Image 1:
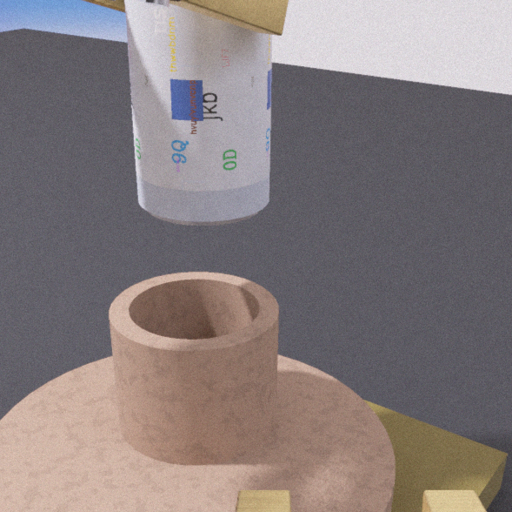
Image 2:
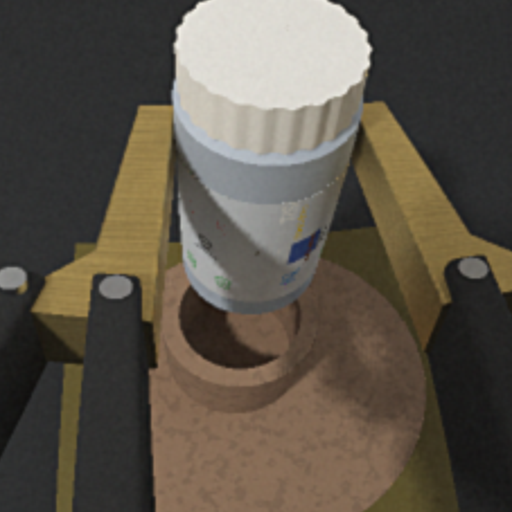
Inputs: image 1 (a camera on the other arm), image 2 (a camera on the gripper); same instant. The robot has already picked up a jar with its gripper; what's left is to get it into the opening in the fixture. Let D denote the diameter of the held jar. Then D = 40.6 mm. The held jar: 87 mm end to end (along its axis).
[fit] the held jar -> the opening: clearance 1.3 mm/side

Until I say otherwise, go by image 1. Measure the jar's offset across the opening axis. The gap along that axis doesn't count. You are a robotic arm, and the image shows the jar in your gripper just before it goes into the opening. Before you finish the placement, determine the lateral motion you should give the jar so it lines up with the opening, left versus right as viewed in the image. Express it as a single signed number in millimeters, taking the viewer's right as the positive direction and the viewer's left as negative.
-4.0 mm
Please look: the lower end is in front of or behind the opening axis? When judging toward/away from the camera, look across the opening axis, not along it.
behind
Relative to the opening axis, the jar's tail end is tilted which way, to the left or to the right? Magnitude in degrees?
0°
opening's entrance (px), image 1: (194, 307)
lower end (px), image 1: (204, 204)
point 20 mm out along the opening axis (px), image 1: (192, 251)
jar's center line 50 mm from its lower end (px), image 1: (200, 34)
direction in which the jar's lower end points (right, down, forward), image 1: [-0.02, 0.87, 0.49]
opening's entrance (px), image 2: (240, 313)
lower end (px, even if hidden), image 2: (249, 258)
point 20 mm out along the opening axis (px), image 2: (242, 290)
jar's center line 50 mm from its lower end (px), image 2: (261, 159)
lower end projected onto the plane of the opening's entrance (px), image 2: (243, 303)
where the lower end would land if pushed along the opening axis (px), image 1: (206, 303)
